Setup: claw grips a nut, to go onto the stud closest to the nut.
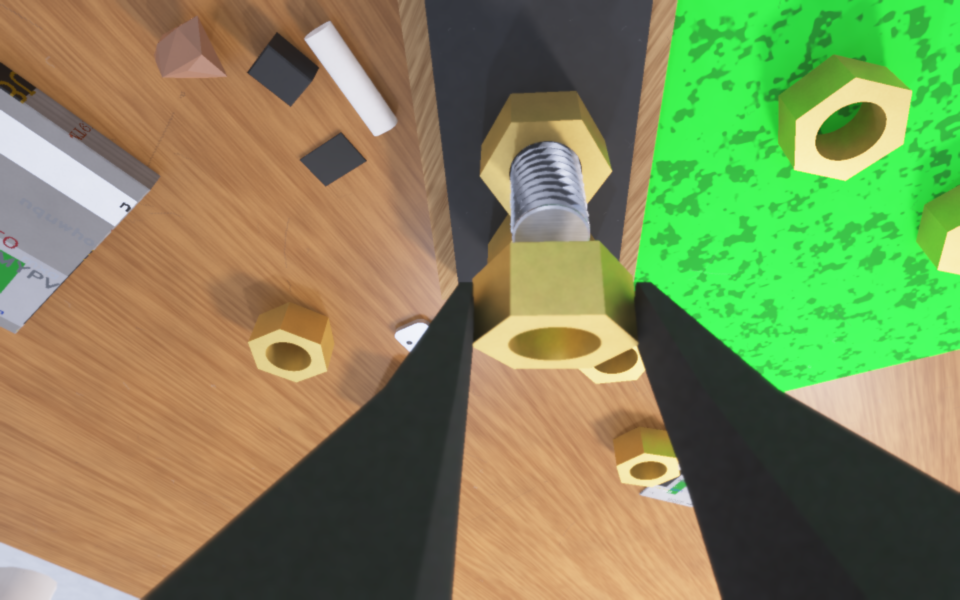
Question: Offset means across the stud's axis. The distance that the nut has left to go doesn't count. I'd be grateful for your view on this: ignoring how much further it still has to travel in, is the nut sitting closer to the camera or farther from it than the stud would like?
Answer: farther
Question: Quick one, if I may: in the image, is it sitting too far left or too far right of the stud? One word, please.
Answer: left
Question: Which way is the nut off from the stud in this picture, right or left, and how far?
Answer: Left, 0.7 mm
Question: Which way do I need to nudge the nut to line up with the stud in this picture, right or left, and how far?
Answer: Right, 0.7 mm
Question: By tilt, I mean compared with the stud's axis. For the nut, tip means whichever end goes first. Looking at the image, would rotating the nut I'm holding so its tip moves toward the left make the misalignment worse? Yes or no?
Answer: No
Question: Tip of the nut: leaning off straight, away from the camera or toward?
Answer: Toward
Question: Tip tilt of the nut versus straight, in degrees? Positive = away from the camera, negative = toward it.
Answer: -20.1°
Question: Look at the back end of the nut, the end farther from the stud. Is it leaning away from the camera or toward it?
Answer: Away
